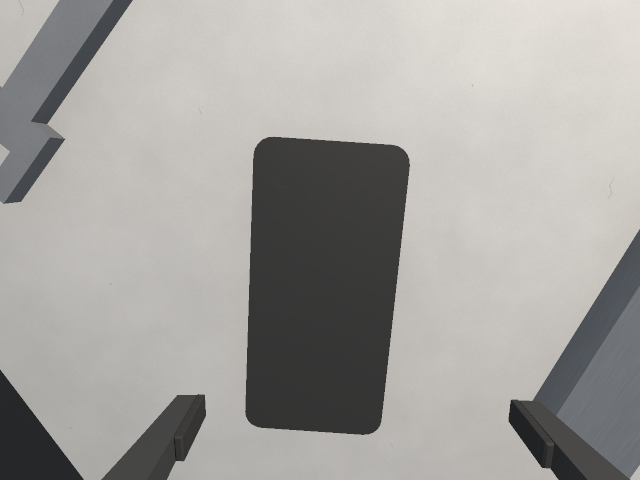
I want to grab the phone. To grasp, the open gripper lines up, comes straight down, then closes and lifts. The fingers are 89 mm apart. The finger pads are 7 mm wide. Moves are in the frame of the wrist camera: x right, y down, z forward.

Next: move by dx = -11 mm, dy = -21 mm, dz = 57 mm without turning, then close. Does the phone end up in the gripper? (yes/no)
no

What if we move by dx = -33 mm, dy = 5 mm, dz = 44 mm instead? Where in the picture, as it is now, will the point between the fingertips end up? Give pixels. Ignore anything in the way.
(264, 372)

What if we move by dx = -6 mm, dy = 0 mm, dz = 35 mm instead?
(331, 366)

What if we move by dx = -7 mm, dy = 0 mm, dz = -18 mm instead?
(333, 440)

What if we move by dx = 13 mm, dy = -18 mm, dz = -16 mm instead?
(415, 363)

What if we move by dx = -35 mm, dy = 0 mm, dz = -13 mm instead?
(228, 428)

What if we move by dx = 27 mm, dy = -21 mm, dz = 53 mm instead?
(407, 304)

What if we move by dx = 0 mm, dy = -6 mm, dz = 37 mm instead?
(347, 349)
